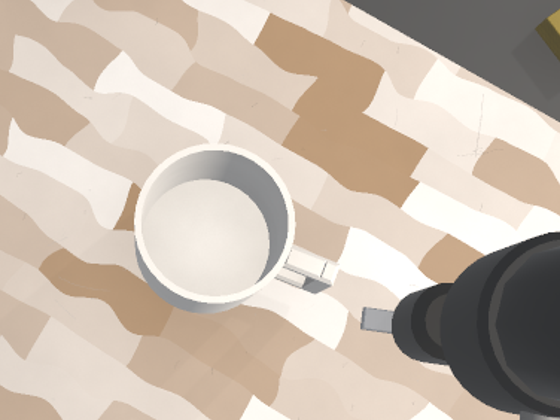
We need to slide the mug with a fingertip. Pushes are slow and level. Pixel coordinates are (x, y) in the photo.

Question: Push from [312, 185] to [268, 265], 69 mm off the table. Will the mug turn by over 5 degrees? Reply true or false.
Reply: true
